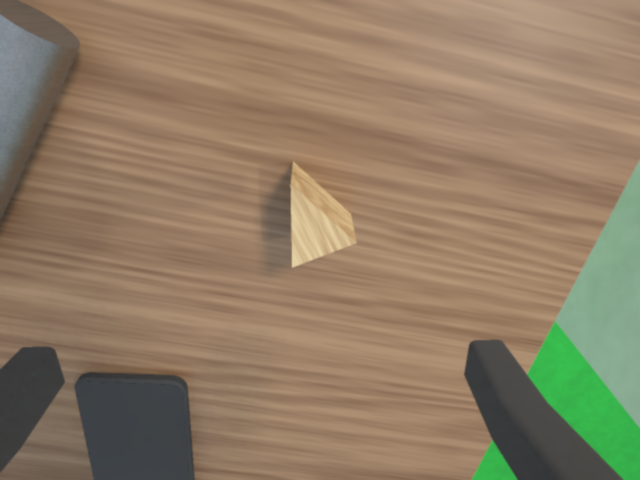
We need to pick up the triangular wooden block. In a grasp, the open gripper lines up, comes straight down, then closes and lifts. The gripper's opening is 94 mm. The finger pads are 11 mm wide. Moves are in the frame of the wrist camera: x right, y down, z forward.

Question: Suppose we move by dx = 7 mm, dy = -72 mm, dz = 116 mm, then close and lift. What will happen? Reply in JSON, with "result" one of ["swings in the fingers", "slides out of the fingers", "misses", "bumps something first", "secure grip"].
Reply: {"result": "misses"}

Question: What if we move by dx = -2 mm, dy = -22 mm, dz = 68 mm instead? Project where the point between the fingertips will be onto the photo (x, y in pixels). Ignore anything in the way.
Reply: (280, 257)

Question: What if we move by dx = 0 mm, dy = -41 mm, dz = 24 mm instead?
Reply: (274, 196)
